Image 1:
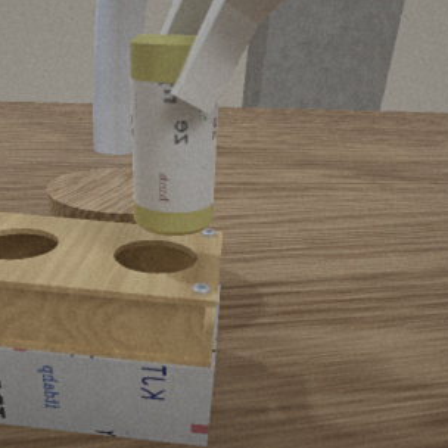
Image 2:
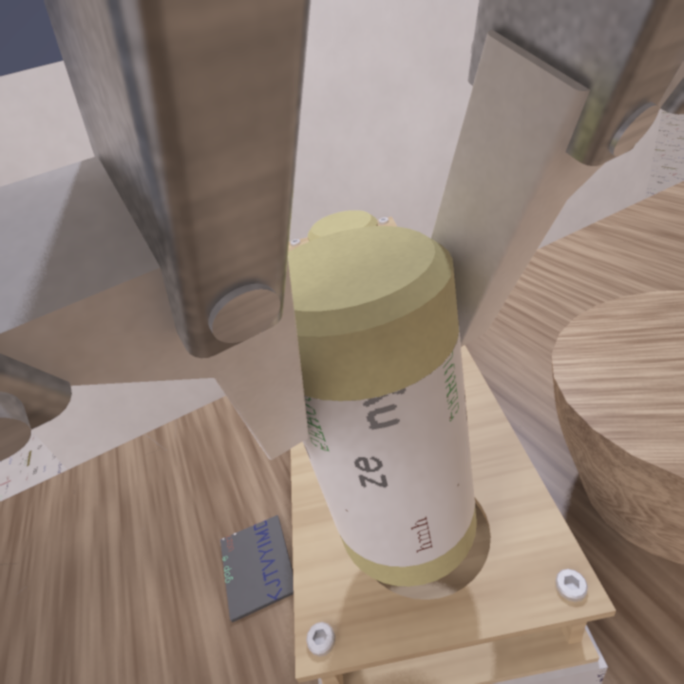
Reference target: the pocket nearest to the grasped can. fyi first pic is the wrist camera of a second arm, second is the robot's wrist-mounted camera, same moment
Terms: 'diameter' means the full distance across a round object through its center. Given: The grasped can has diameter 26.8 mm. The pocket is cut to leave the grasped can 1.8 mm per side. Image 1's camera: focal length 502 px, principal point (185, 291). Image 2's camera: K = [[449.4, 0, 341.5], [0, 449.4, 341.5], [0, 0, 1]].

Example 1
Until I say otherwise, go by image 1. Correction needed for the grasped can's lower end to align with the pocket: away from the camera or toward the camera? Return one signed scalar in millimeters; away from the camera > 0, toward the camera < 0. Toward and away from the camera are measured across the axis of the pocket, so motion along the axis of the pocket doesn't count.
3.6

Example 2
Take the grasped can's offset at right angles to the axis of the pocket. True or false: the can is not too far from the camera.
True

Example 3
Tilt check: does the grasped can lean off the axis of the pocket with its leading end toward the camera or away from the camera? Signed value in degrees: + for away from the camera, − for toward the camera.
0

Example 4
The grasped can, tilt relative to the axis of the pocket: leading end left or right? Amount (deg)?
Right, 2°

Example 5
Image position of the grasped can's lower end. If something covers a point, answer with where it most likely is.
(173, 223)

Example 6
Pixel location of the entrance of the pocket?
(155, 255)

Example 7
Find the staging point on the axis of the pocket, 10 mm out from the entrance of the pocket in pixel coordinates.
(156, 229)

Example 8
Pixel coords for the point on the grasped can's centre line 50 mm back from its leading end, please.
(175, 66)

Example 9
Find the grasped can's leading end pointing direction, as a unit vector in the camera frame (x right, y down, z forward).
[-0.02, 0.88, 0.47]

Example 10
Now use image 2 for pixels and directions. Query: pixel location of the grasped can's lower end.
(407, 523)

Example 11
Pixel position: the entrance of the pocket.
(421, 529)

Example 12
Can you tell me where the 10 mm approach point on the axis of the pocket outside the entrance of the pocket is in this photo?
(416, 504)

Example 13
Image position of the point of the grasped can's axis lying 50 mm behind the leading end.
(357, 315)

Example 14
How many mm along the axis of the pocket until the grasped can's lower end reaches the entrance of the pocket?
13.9 mm

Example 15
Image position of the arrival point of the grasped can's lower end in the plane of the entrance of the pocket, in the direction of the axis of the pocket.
(415, 558)

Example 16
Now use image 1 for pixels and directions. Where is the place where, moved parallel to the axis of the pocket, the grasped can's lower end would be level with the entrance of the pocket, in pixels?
(171, 260)

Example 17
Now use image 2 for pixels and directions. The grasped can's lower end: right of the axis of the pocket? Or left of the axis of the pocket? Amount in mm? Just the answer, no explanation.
Left, 2.6 mm

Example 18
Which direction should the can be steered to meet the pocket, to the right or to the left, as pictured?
It should be steered to the right.
